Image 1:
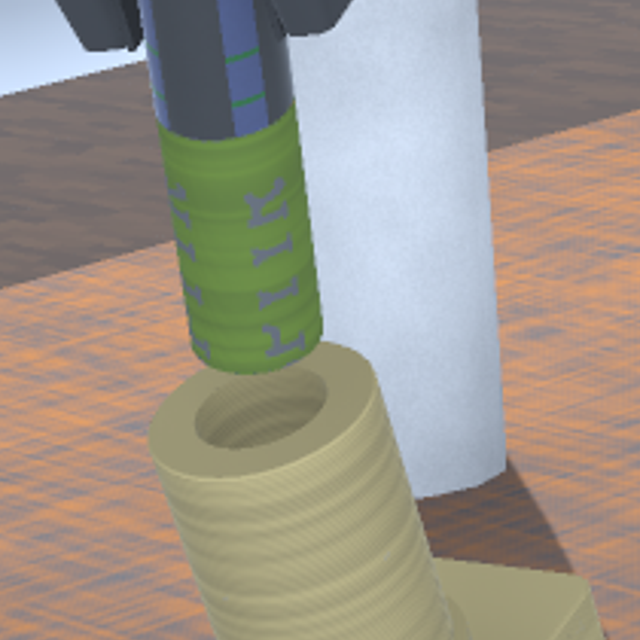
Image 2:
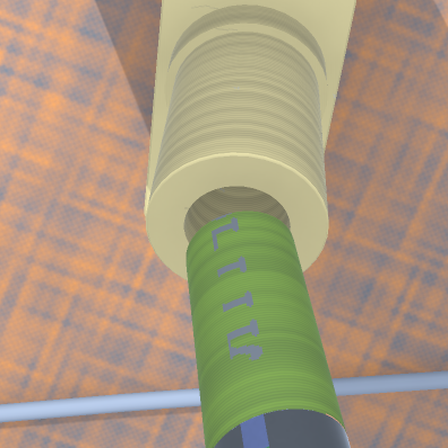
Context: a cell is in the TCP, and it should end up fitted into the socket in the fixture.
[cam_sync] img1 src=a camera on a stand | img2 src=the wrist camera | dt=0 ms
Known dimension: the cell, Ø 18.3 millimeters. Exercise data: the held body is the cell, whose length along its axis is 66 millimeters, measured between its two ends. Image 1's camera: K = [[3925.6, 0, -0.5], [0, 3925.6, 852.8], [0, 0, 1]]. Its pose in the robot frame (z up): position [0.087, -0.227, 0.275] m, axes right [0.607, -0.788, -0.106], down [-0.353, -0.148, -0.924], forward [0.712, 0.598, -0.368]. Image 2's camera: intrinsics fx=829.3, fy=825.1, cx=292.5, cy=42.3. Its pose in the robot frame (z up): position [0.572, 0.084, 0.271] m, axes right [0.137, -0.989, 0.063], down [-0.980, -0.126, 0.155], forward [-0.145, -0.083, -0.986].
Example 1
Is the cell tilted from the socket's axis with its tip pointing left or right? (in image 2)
Left

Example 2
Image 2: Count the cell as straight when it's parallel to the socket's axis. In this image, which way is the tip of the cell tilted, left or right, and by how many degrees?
Left, 9.9 degrees

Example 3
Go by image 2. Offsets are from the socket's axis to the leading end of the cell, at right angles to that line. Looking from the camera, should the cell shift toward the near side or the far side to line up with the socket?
Far side

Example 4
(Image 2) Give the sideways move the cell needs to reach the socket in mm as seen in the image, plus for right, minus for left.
-1 mm

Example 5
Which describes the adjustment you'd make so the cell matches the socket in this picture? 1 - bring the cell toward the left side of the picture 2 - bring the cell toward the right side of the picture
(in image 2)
1
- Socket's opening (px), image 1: [260, 407]
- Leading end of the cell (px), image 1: [257, 336]
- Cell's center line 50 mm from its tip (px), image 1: [213, 20]
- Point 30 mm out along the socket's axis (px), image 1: [200, 224]
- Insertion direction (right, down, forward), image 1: [0.31, 0.75, 0.59]
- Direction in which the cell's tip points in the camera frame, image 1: [0.16, 0.72, 0.67]
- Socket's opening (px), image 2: [237, 228]
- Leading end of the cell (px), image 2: [240, 252]
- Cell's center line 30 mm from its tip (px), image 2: [269, 404]
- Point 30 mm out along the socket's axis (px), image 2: [227, 365]
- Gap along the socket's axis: 1.0 cm
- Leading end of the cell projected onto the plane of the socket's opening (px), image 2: [242, 214]
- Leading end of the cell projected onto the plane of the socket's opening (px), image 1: [276, 393]
